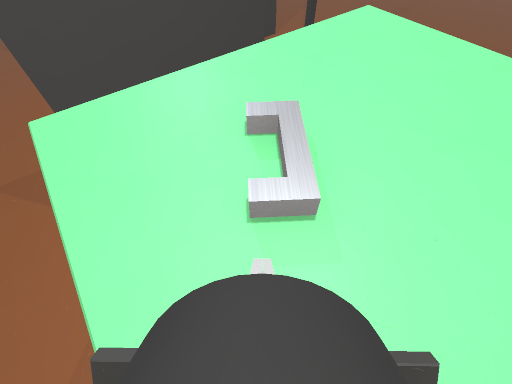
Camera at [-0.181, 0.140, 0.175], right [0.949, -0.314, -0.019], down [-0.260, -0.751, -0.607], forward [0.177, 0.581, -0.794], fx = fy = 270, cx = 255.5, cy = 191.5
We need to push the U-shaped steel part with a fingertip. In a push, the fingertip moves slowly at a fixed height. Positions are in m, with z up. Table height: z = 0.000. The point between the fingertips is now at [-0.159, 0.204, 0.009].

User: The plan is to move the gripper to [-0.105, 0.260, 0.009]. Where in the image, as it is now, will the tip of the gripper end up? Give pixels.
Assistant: [302, 180]

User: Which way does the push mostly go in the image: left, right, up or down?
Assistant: up

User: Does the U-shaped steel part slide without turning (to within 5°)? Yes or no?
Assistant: No

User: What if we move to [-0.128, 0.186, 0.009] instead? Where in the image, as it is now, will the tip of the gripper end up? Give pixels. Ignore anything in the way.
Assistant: [317, 276]

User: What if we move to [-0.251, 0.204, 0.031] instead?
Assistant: [91, 303]

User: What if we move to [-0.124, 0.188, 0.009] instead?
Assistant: [323, 270]
